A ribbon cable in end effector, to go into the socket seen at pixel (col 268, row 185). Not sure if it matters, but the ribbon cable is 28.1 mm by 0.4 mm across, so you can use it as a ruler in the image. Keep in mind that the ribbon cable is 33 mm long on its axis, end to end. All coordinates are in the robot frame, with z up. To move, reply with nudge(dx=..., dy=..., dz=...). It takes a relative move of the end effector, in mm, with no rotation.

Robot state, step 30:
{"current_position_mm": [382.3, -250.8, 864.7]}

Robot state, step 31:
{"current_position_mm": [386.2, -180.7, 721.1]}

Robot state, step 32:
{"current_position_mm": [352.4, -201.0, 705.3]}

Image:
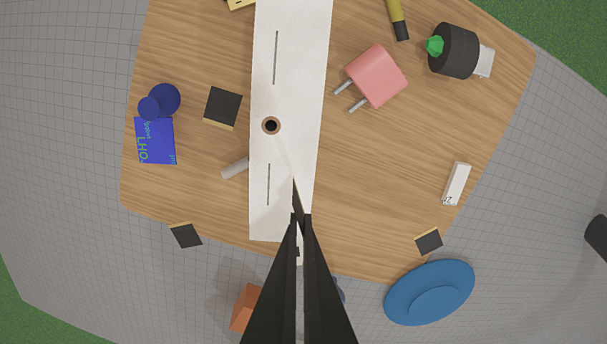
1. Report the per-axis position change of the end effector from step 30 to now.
[-29.9, 49.8, -159.4]
